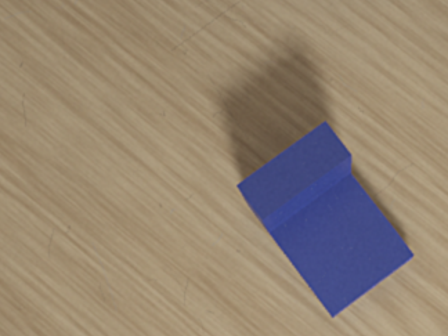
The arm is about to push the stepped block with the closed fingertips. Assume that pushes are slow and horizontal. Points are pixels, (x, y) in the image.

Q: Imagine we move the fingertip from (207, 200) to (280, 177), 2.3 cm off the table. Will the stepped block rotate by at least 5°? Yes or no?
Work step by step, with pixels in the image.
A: In the image, it goes mostly right.
The center of mass is at (316, 209).
The push's line passes above the center of mass.
Pushing right, above the center of mass, turns it clockwise.
Answer: Yes
